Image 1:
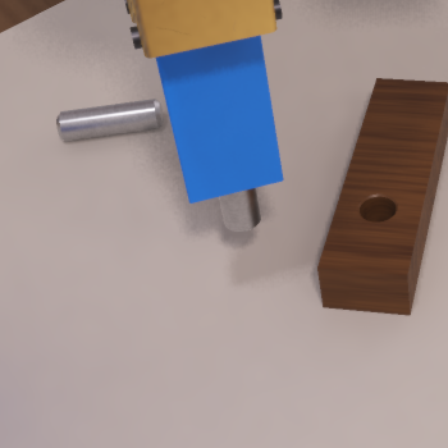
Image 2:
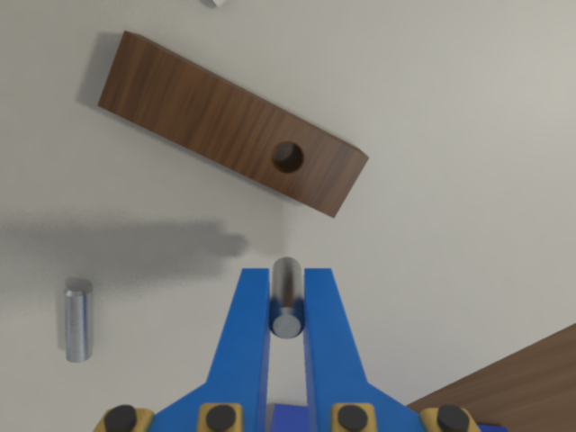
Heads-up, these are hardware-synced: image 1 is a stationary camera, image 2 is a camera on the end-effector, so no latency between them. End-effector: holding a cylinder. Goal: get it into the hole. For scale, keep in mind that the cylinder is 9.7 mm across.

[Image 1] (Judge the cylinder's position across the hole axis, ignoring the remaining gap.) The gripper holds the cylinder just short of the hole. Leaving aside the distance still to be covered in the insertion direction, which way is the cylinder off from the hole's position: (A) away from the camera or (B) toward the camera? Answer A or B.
B
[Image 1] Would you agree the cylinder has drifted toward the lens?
Yes
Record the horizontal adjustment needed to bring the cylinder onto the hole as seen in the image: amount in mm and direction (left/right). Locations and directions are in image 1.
35.7 mm right
